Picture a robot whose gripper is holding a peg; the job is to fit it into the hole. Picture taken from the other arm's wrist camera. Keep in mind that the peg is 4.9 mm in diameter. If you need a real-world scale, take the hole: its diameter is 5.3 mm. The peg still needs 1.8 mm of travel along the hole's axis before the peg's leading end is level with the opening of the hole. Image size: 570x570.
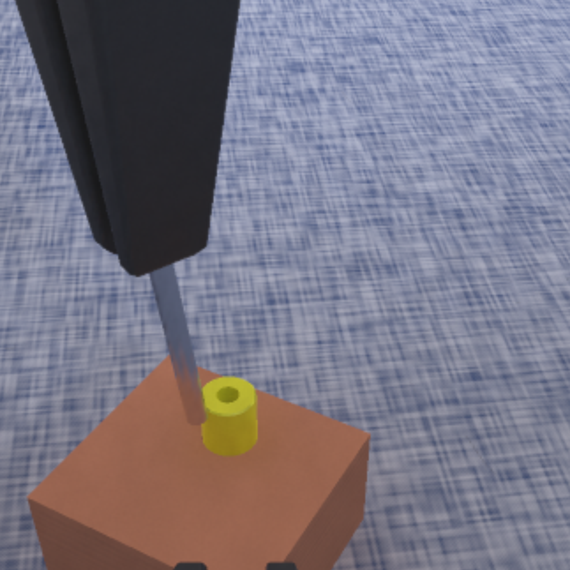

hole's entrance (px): (227, 394)
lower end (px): (197, 417)
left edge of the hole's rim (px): (216, 395)
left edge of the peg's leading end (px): (186, 418)
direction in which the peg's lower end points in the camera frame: [0.06, 0.69, 0.72]
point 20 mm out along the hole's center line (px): (223, 327)
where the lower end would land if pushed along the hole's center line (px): (197, 422)

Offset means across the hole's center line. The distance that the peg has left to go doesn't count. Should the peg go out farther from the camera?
Yes

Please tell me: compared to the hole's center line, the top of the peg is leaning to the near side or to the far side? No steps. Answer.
near side

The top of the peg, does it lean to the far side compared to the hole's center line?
no

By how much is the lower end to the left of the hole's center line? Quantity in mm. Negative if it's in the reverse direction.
7.2

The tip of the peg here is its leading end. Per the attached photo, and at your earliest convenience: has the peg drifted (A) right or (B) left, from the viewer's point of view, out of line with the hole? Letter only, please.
B
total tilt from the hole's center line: 7°
